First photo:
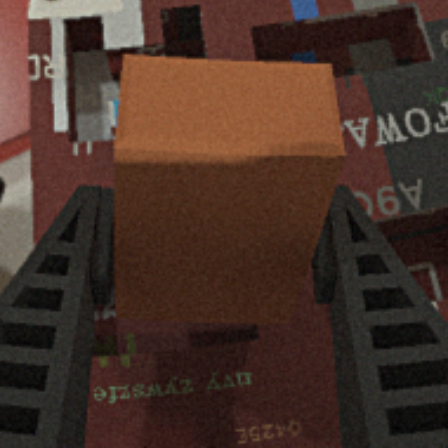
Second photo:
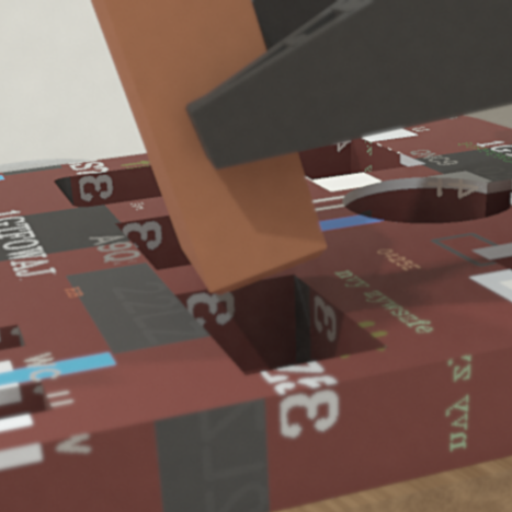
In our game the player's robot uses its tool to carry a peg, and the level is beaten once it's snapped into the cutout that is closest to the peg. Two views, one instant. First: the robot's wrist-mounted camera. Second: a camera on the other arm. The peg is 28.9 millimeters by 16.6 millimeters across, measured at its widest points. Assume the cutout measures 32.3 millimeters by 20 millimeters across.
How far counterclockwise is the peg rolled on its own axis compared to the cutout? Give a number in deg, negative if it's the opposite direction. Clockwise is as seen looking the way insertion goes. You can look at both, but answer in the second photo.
-8
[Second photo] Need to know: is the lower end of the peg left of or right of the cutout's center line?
left
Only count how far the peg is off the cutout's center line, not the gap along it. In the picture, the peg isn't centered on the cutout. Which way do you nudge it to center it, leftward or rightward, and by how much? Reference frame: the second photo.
Rightward, 3 mm
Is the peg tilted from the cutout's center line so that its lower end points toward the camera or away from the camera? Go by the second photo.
toward
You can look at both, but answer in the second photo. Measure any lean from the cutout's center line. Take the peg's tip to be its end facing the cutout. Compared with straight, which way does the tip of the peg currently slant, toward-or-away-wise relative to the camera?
Toward the camera
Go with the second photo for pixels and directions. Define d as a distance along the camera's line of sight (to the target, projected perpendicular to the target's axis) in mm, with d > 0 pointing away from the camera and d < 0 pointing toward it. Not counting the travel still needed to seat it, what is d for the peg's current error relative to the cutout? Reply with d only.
7
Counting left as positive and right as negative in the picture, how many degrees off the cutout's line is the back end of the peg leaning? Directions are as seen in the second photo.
16°
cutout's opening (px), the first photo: [162, 299]
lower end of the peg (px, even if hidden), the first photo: [202, 284]
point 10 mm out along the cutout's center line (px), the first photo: [157, 287]
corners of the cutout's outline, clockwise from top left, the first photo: [69, 257], [242, 239], [259, 339], [77, 358]
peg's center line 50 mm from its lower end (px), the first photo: [229, 107]
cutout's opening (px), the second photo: [272, 318]
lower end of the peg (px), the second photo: [250, 255]
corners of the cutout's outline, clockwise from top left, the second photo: [173, 294], [294, 274], [388, 347], [245, 375]
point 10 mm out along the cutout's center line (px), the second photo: [270, 252]
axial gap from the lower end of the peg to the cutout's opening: 7 mm
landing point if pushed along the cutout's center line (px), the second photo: [252, 302]
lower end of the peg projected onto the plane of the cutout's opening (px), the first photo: [203, 293]
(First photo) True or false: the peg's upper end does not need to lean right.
true
